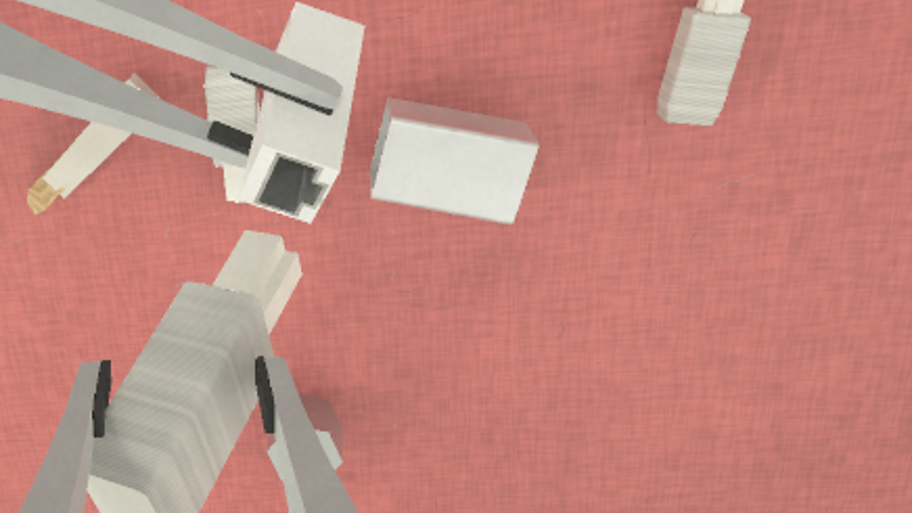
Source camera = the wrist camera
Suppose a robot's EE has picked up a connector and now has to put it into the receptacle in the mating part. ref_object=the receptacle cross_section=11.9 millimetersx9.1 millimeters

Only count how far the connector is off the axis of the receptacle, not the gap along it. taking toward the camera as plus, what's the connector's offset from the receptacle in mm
-2.6 mm
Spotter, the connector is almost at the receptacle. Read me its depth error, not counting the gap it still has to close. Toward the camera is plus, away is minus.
-2.6 mm
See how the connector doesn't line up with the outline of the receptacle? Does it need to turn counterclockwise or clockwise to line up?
clockwise
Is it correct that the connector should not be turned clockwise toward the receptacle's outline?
No
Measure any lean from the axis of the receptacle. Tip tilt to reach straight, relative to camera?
2° away from the camera.
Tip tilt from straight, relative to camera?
2° toward the camera.
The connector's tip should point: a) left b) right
a
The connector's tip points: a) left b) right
b
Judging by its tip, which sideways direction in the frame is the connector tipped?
Right
